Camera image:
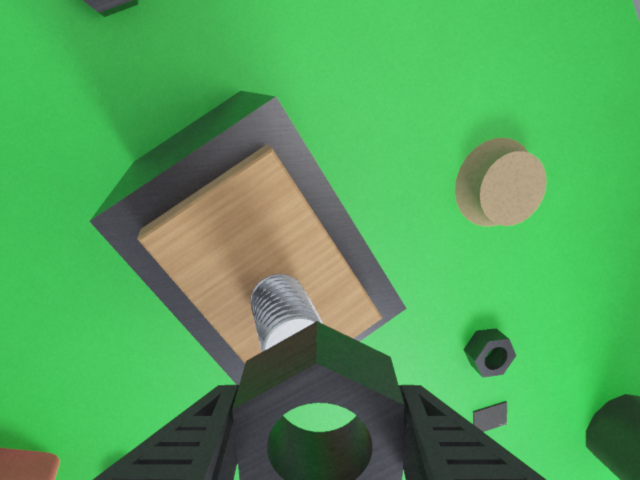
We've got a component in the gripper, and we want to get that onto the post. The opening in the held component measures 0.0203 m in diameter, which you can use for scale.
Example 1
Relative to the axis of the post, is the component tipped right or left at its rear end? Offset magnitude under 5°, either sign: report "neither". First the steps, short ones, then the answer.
Leading end at (319, 394)
10 mm back along its center line: (319, 423)
If it were straight, that would be at (331, 423)
The difference has a component of 11.3 px left
At about 4.89 px/mm, that's 11.3 / 4.89 = 2.3 mm
Its rear end leans asin(2.3 / 10) = 13° that way, so its leading end points right
Final answer: Left
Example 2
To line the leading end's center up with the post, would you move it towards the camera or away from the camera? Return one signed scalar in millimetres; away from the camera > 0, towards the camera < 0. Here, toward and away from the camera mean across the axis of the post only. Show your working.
Leading end at (319, 394), post at (296, 347)
Gap along the axis ≈ 28.4 mm
Pushed straight on, it lands at (294, 331)
Its miss has a component of 15.2 px towards the camera
Scale that way ≈ 3.0 px/mm
Offset = 15.2 / 3.0 = 5.1 mm
Final answer: 5.1
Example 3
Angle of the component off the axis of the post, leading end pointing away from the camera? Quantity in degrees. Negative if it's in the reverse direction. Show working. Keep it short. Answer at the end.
Leading end at (319, 394)
10 mm back along its center line: (319, 423)
If it were straight, that would be at (331, 423)
The difference has a component of 4.1 px towards the camera
At about 3.8 px/mm, that's 4.1 / 3.8 = 1.1 mm
Its rear end leans asin(1.1 / 10) = 6° that way, so its leading end points away from the camera
Final answer: 6
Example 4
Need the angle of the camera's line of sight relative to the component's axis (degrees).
35°
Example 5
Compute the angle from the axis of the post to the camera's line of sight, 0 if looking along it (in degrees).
34°
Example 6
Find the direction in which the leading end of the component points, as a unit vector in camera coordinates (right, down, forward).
[0.00, -0.28, 0.96]
